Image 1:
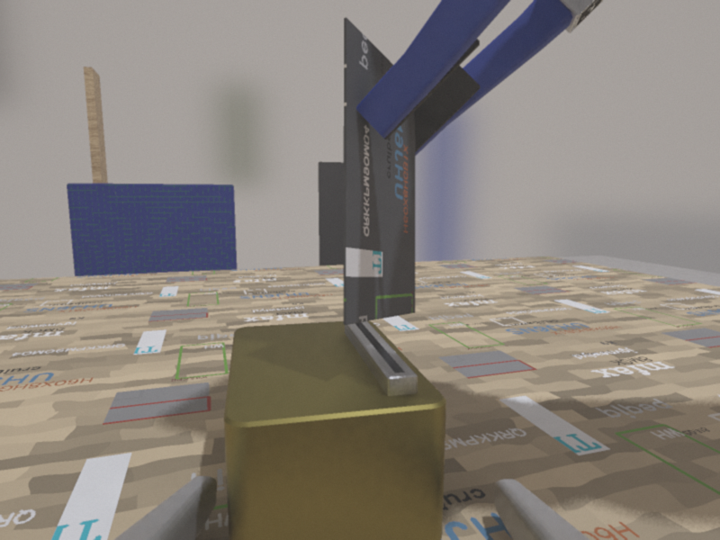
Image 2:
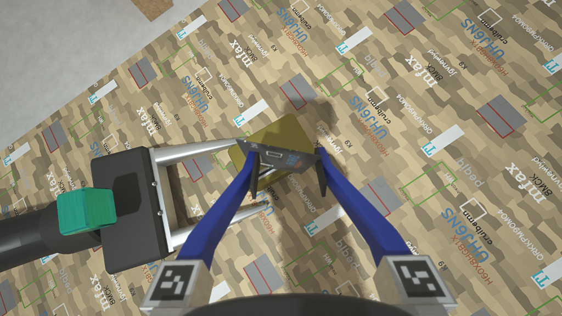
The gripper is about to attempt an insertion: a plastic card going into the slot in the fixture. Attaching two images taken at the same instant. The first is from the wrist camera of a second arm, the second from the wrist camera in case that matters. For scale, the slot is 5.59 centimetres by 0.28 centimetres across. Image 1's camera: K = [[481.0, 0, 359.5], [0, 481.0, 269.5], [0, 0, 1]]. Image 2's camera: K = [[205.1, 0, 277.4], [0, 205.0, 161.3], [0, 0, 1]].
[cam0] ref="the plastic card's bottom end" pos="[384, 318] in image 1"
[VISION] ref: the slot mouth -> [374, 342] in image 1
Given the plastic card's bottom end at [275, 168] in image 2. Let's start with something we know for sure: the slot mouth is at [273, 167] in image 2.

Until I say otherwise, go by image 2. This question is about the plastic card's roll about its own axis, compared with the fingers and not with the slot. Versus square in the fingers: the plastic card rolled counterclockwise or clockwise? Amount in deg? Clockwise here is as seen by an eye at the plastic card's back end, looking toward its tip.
Clockwise, 13 deg
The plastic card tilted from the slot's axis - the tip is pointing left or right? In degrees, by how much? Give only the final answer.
Left, 10 deg
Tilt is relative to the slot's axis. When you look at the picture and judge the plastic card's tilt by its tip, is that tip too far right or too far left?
The tip is too far left.
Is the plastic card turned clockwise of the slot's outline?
Yes.
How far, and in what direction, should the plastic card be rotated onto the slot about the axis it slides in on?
40 degrees counterclockwise
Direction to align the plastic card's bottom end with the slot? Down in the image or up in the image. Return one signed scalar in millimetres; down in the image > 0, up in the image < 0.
-2.7
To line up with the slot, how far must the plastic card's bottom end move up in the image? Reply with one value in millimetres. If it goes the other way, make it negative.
+2.7
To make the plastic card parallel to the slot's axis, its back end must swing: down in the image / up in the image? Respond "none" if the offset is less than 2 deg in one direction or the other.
Down
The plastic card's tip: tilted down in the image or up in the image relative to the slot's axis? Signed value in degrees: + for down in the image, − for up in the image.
+3
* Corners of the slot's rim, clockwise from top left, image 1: [352, 320], [359, 320], [405, 372], [395, 373]
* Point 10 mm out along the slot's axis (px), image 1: [374, 312]
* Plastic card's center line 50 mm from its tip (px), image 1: [384, 165]
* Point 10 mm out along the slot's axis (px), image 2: [272, 166]
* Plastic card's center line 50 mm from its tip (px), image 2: [277, 159]
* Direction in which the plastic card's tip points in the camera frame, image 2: [-0.04, 0.18, 0.98]
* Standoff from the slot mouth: 7.5 mm
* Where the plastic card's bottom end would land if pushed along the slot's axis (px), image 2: [276, 169]
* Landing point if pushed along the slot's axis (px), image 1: [384, 340]
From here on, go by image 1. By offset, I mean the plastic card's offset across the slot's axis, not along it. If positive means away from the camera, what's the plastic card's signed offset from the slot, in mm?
+2.0 mm
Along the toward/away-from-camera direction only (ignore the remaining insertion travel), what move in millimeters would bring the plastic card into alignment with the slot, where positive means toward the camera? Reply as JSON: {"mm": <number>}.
{"mm": 2.0}
